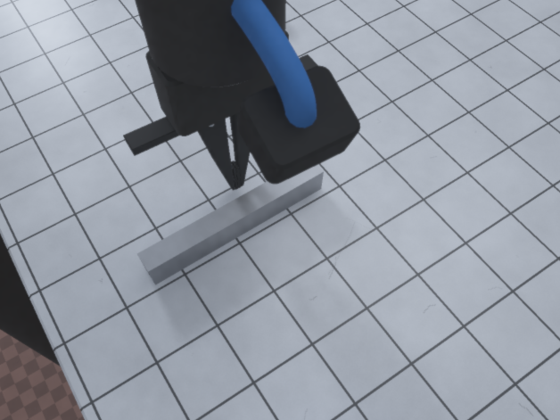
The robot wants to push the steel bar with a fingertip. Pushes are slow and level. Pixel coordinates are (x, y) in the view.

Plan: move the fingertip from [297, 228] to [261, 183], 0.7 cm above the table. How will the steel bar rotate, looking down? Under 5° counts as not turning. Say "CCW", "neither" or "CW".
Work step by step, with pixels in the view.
In the view, it goes mostly up.
The center of mass is at [235, 219].
The push's line passes right of the center of mass.
Pushing up, right of the center of mass, turns it counterclockwise.
Answer: CCW
